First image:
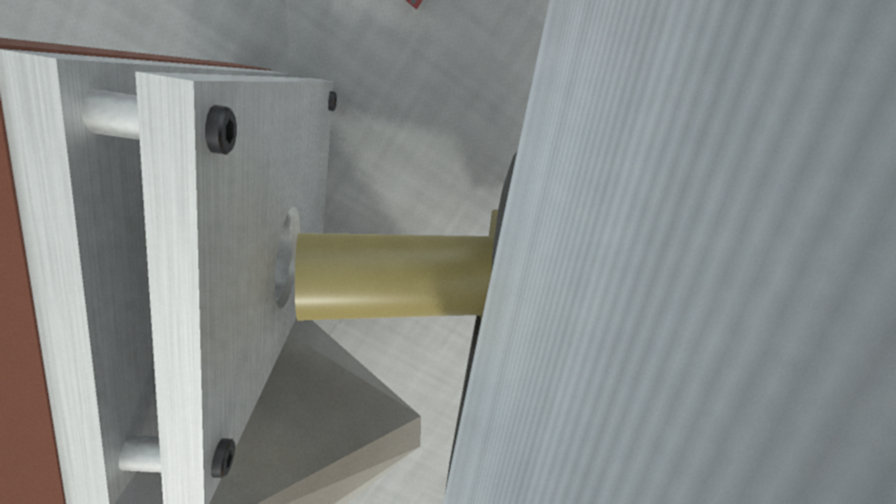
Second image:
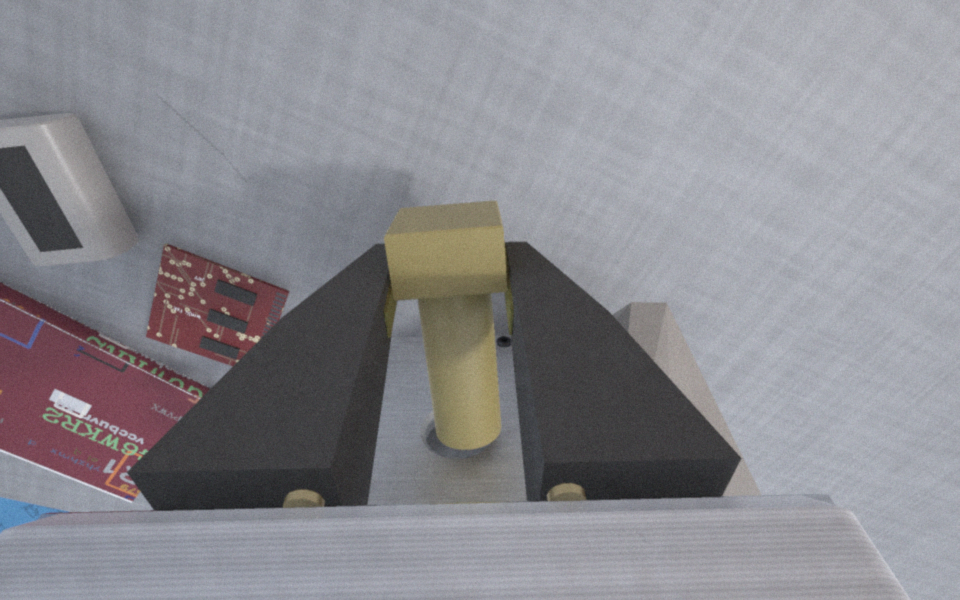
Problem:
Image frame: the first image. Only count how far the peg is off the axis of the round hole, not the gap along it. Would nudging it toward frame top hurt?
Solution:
No
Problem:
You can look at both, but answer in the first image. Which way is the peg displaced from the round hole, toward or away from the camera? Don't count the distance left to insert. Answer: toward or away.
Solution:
toward
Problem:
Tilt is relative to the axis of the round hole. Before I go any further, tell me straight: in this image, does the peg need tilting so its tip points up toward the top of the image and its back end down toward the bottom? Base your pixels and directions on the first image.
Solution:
Yes
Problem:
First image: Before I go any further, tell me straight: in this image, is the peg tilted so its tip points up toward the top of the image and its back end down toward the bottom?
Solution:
No
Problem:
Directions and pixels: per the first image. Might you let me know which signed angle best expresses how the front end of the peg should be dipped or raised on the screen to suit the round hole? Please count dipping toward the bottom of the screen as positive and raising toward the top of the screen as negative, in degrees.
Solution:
-7°
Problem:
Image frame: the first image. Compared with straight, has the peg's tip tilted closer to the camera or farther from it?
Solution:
Closer to the camera.
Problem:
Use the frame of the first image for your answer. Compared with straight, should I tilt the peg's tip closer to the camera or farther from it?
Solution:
Farther from the camera.
